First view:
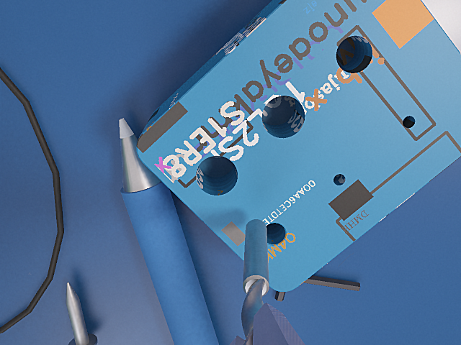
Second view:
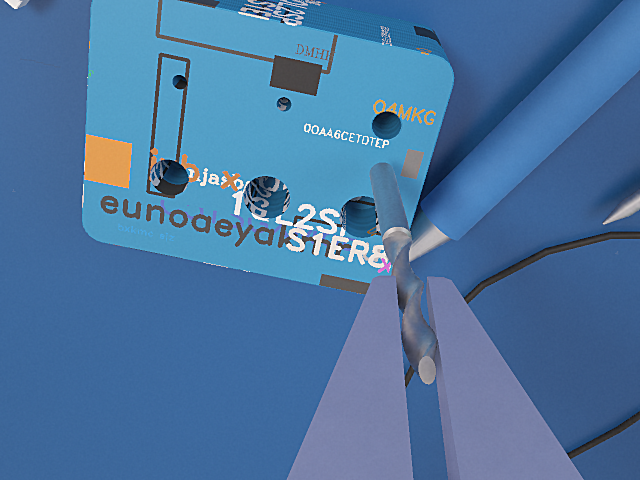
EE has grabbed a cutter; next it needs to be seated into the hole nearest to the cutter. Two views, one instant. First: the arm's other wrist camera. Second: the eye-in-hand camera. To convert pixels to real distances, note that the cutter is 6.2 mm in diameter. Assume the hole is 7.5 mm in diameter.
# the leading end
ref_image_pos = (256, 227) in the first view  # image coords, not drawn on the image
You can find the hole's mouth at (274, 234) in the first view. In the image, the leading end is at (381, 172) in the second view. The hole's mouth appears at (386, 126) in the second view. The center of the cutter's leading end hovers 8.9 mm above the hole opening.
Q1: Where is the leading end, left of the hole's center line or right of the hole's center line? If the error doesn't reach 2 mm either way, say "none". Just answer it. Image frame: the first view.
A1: left

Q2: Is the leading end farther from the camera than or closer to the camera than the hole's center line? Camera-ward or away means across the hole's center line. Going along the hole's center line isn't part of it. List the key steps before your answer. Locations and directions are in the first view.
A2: The first view: leading end at (256, 227), hole at (274, 234)
The second view: leading end at (381, 172), hole at (386, 126)
Let g be the gap along the axis, d the offset away from the first view's camera, and s the offset to the right in the first view
s ≈ -4.8 mm
In the first view it looks -3.2 mm out along the axis: 0.43 g + 0.9 d + 0.03 s = -3.2
In the second view it looks 11.2 mm out along the axis: 0.33 g - 0.63 d - 0.7 s = 11.2
Solving: g = 9.0 mm, d = -7.7 mm
So: closer

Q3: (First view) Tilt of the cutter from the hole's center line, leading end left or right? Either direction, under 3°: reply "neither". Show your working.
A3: Leading end at (256, 227)
30 mm back along its center line: (255, 282)
If it were straight, that would be at (267, 279)
The difference has a component of 11.8 px left
At about 4.19 px/mm, that's 11.8 / 4.19 = 2.8 mm
Its tail end leans asin(2.8 / 30) = 5° that way, so its leading end points right
So: right
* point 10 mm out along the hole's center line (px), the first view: (278, 248)
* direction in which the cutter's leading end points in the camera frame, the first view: [0.05, -0.33, 0.94]
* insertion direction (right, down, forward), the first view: [-0.04, -0.30, 0.95]
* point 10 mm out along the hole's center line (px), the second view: (388, 139)
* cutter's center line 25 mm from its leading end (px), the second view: (393, 223)
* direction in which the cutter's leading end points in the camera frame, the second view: [-0.03, -0.53, 0.85]
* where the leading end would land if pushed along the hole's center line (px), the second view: (380, 159)
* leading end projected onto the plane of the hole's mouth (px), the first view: (253, 216)

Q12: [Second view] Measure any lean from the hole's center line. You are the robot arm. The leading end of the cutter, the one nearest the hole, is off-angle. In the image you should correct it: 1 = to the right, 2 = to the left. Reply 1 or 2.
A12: 1
